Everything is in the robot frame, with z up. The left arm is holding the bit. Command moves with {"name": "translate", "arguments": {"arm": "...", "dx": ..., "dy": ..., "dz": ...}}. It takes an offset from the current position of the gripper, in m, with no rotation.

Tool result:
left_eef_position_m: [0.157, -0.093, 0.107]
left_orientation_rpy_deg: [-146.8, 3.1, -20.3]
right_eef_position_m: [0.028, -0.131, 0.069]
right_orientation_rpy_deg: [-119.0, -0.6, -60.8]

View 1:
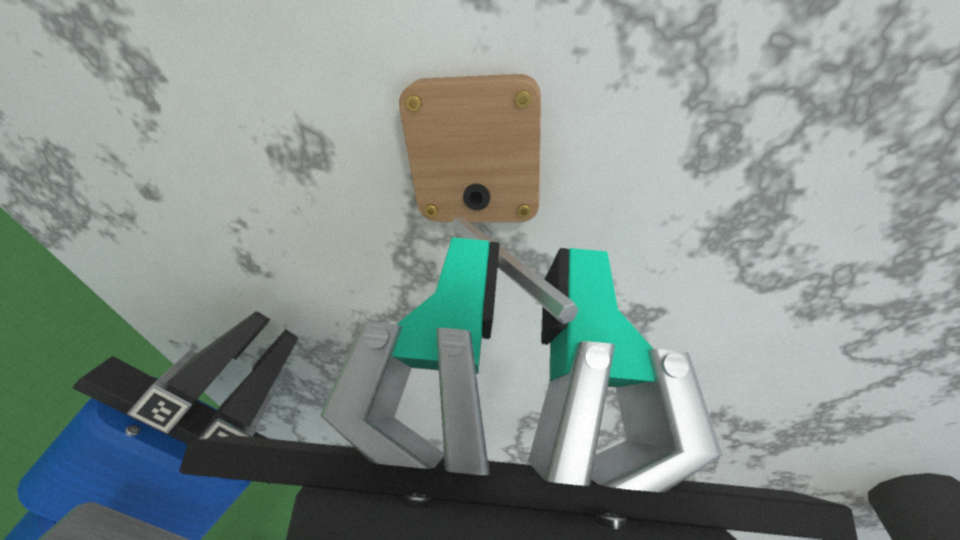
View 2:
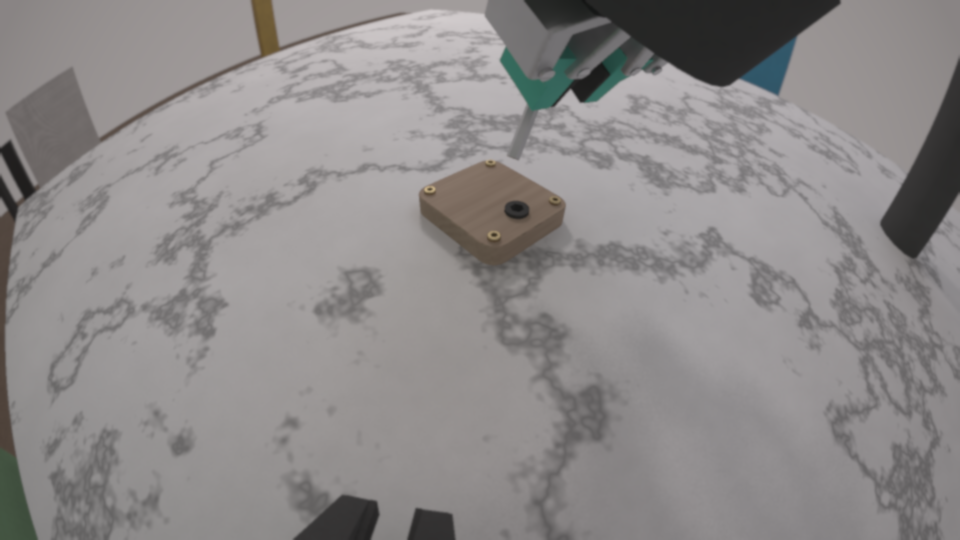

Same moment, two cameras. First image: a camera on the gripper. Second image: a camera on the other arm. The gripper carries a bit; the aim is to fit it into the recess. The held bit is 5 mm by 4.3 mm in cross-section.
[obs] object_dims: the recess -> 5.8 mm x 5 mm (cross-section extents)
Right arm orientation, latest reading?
[-119.0, -0.6, -60.8]
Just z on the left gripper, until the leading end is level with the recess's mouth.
{"name": "translate", "arguments": {"arm": "left", "dx": 0.000, "dy": 0.000, "dz": -0.022}}
